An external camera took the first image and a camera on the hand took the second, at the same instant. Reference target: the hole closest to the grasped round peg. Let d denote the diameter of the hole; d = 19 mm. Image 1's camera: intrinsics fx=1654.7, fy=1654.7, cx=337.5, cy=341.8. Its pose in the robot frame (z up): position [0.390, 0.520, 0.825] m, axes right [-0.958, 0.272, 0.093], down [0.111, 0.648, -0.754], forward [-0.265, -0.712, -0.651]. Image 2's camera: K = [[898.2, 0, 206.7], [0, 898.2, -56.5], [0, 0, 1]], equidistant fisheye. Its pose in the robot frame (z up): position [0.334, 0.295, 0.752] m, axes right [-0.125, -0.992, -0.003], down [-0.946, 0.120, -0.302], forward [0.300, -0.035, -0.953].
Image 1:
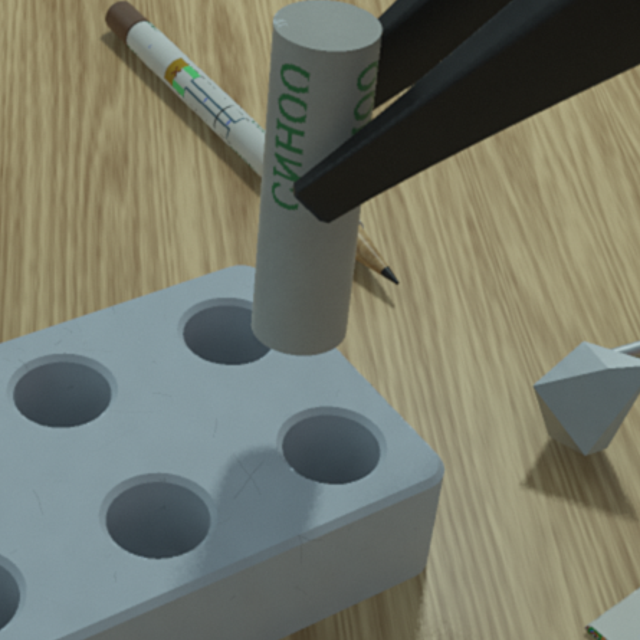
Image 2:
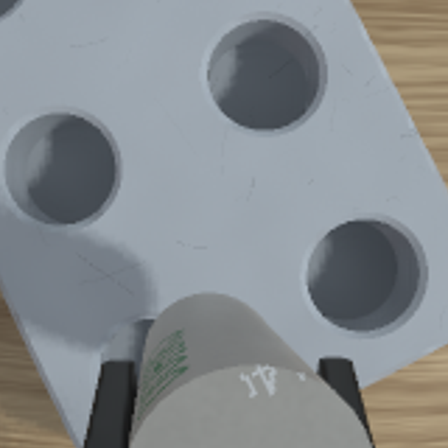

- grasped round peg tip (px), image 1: (299, 326)
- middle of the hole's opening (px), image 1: (331, 444)
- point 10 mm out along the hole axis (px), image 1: (336, 406)
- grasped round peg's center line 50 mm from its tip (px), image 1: (321, 89)
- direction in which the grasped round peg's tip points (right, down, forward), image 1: [-0.09, 0.79, 0.61]
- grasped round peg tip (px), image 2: (209, 355)
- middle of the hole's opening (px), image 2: (154, 375)
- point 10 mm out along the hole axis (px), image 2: (150, 386)
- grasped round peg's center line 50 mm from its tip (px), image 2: (237, 443)
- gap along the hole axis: 22.6 mm
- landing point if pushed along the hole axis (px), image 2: (209, 334)
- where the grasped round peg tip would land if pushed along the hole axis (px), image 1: (290, 414)
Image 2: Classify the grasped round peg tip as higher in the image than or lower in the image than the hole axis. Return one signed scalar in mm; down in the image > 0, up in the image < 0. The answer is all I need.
-6.9
